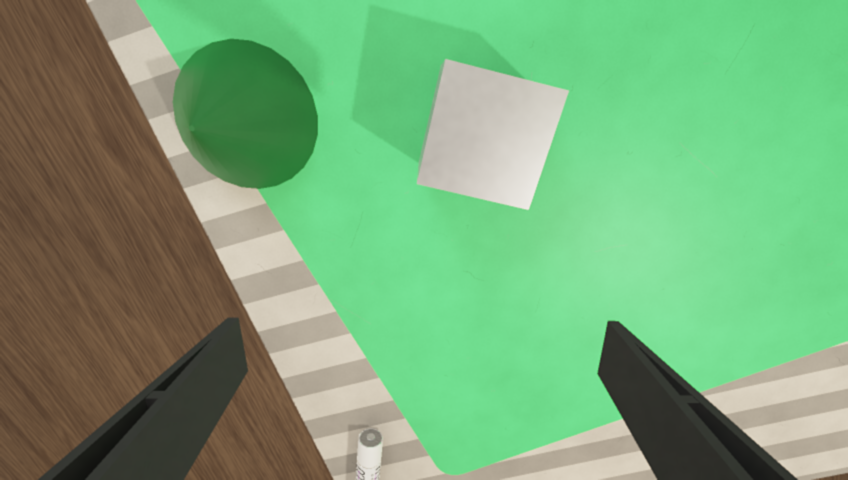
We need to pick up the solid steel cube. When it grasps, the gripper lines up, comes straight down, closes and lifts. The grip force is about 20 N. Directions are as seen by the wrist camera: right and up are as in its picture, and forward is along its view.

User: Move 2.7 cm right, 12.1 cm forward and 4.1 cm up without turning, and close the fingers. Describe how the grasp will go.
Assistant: The fingers miss it, and close on air.

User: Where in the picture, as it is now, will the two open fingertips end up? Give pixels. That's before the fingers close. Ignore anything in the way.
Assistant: [386, 216] and [555, 218]
